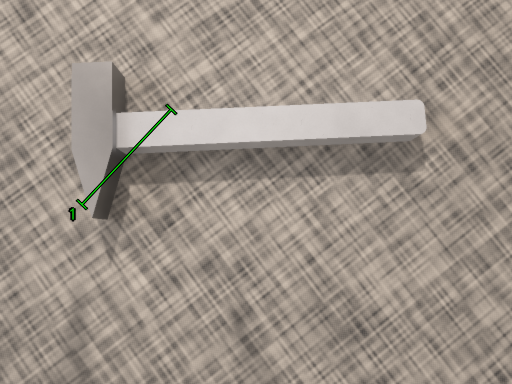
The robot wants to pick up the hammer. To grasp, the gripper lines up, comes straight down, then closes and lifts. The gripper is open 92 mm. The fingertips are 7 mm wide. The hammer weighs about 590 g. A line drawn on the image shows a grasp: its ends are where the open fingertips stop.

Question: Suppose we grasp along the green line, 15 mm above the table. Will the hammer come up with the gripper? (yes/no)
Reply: no
